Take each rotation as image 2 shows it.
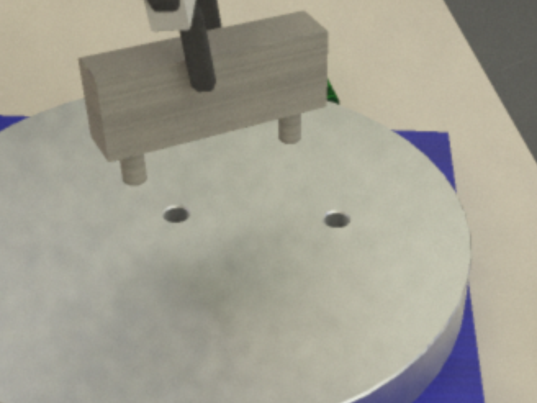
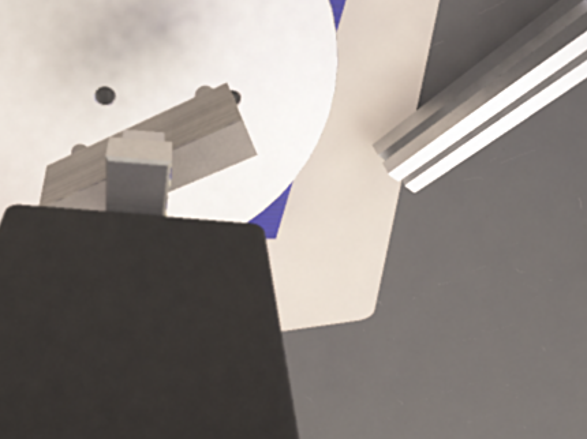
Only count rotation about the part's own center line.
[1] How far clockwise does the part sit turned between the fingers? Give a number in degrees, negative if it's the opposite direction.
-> -29.3
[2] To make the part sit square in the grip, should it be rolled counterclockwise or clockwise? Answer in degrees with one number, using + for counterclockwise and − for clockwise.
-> -29.3
